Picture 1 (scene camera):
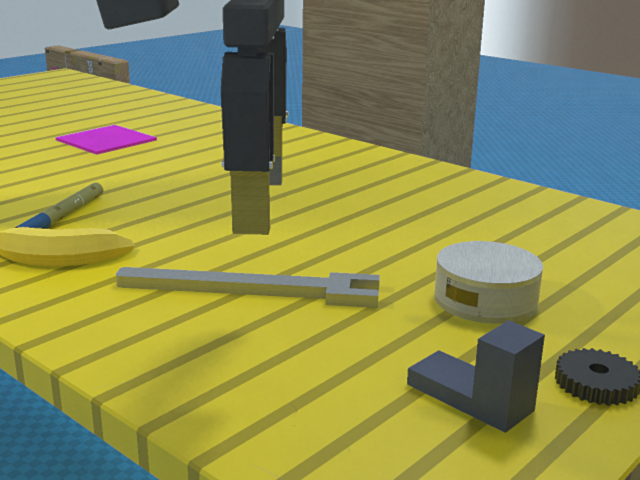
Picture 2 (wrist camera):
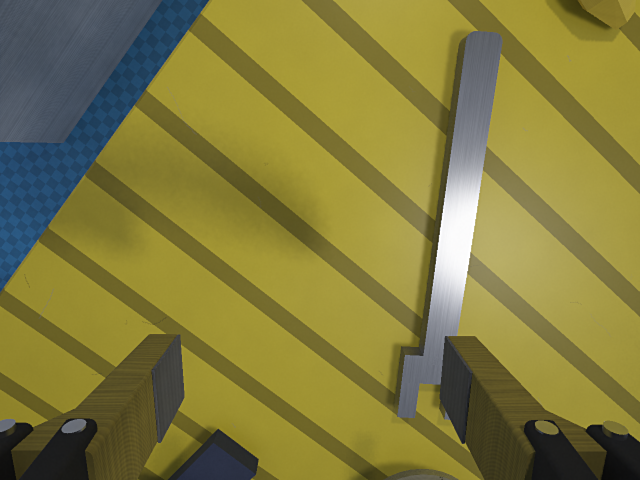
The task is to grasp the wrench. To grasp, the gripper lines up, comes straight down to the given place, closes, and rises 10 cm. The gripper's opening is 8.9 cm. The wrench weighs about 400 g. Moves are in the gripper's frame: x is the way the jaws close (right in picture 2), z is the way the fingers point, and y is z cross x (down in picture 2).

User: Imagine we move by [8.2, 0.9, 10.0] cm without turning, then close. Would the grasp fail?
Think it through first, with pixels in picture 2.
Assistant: Open fingertips: [377, 292] and [527, 293]
Their height above the table: 0.5 cm
Way in: clear.
The fingers overlap it by 0.6 cm from their tips.
Width at the pads: 1.9 cm
Once gripped, the pads press on it head-on.
Weight: about 400 g
Center of mass: [448, 261], 1.9 cm horizontally from the middle of where it's gripped
The pads can hold that.
Answer: No

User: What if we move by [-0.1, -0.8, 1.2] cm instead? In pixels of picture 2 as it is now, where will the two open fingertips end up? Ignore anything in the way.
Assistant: [188, 330] and [431, 331]

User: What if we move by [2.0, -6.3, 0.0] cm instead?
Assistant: [236, 180] and [523, 184]

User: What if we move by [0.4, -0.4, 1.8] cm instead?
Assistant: [207, 332] and [439, 333]
